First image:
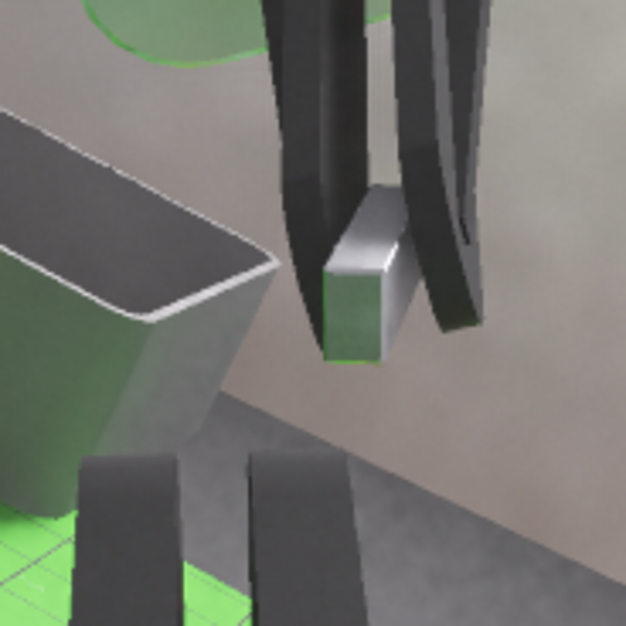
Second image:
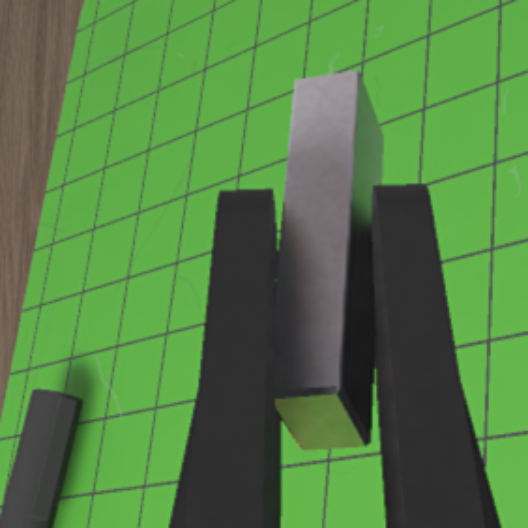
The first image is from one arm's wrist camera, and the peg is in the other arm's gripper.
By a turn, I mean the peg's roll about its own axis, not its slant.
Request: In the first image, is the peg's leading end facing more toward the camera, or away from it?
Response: Toward
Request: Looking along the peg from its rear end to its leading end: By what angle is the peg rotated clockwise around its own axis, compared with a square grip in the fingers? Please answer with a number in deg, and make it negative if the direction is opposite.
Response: -15
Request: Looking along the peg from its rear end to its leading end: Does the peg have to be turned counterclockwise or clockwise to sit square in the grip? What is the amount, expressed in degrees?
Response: Clockwise, 15°
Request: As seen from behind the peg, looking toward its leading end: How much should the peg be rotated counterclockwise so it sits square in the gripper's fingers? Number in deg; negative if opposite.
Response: -15
